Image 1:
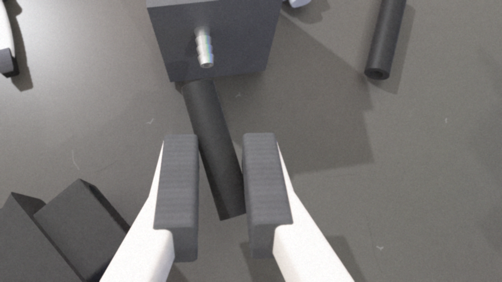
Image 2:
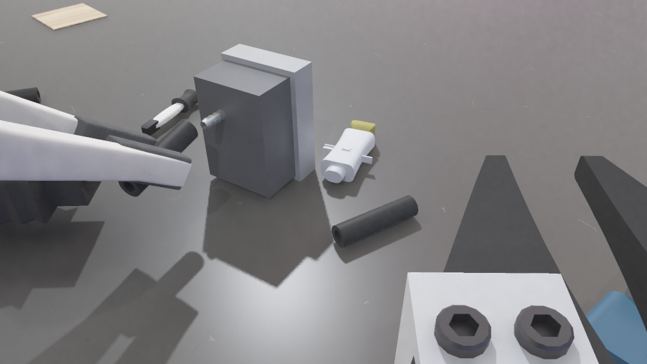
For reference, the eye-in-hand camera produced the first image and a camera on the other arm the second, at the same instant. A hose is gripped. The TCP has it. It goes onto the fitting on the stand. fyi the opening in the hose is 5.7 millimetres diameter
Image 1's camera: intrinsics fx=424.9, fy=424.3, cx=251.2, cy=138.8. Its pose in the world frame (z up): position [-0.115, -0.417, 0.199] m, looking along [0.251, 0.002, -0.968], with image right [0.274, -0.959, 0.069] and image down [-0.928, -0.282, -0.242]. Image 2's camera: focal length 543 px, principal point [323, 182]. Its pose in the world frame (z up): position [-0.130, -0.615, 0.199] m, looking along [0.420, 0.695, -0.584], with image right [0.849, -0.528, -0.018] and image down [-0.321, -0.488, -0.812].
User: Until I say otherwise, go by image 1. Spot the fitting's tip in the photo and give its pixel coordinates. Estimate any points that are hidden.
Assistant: [207, 65]
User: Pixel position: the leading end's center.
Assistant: [197, 84]
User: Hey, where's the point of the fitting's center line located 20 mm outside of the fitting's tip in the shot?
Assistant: [215, 125]
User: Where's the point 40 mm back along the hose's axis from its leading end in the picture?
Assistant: [234, 208]
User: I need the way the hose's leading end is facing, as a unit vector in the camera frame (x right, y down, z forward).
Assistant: [-0.30, -0.95, 0.11]
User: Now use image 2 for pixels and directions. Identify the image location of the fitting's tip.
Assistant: [203, 125]
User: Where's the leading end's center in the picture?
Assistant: [188, 129]
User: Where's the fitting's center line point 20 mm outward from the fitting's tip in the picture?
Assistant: [171, 144]
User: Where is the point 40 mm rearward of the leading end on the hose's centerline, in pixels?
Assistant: [132, 183]
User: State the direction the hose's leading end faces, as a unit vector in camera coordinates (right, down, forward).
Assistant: [0.41, -0.62, 0.67]
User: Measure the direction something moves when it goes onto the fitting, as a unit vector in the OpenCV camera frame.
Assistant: [0.55, -0.50, 0.67]
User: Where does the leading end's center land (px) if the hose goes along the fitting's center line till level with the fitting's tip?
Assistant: [197, 124]
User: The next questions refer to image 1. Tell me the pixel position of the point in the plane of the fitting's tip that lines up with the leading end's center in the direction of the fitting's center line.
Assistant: [194, 67]
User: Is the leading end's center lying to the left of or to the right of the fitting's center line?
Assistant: left
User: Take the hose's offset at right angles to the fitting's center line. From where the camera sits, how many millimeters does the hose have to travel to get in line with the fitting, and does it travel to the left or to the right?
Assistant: 3.9 mm, to the right
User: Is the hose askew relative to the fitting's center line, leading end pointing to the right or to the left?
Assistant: left
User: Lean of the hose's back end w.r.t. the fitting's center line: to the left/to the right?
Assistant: right
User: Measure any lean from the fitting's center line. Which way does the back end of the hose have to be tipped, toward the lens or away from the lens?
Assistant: Toward the lens
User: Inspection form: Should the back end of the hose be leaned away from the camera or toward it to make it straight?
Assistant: The back end should be leaned 6° toward the camera.
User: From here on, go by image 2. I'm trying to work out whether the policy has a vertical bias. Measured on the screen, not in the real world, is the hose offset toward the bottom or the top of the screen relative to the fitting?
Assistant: Top
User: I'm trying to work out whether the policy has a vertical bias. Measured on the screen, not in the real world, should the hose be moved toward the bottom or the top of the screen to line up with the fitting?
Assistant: Bottom
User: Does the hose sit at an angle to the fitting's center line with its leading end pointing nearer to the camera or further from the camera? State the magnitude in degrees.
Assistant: further, 3°
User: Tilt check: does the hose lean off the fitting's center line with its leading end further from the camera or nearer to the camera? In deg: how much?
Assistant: further, 3°
